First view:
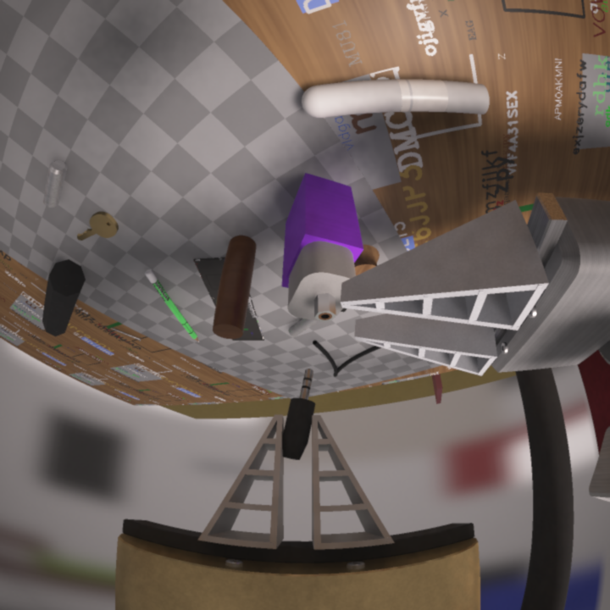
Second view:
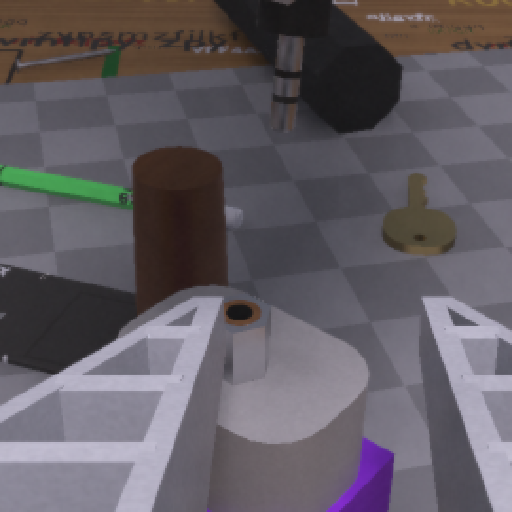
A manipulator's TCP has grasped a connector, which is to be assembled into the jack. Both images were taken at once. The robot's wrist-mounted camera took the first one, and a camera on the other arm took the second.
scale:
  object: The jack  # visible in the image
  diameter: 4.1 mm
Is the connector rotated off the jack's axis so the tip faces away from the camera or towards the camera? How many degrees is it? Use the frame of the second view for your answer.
towards, 10 degrees
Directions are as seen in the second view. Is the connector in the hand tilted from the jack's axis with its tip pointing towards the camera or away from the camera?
towards
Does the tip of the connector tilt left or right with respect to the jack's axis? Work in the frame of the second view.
left
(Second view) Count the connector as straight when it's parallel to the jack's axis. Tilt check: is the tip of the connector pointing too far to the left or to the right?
left
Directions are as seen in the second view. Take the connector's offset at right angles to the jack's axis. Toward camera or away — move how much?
5.8 mm toward the camera.
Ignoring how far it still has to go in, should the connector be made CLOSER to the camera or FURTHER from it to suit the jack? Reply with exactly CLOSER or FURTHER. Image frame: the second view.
CLOSER
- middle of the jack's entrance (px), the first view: [325, 316]
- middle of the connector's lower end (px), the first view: [309, 369]
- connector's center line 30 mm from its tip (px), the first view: [294, 441]
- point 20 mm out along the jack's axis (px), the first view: [326, 356]
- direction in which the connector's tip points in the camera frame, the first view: [0.19, -0.81, 0.56]
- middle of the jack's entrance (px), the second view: [239, 312]
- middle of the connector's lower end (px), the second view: [281, 130]
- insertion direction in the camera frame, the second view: [-0.05, 0.84, 0.55]
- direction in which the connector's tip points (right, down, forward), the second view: [-0.12, 0.91, 0.39]
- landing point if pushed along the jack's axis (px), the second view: [277, 290]
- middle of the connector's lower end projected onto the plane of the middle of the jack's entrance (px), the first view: [309, 312]
